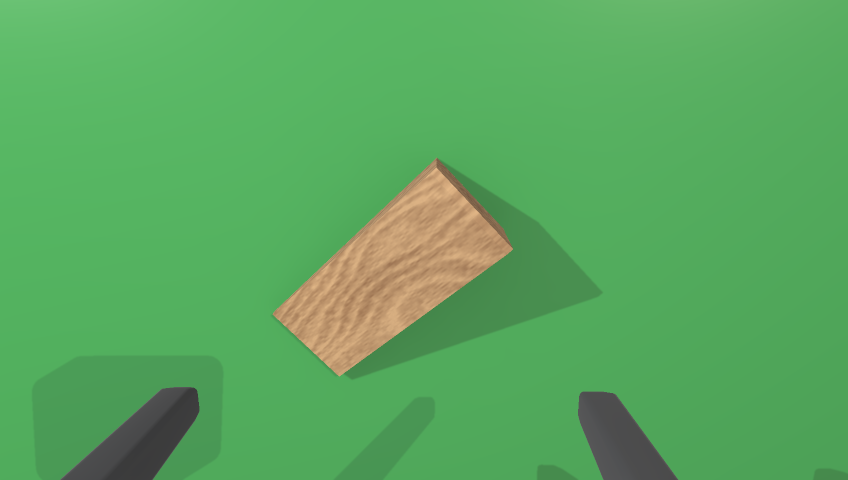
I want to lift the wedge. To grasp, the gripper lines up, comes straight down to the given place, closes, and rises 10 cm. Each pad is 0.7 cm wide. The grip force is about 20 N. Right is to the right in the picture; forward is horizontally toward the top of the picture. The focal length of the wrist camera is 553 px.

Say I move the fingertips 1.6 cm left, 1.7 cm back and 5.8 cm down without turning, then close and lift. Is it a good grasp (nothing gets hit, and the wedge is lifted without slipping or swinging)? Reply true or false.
false
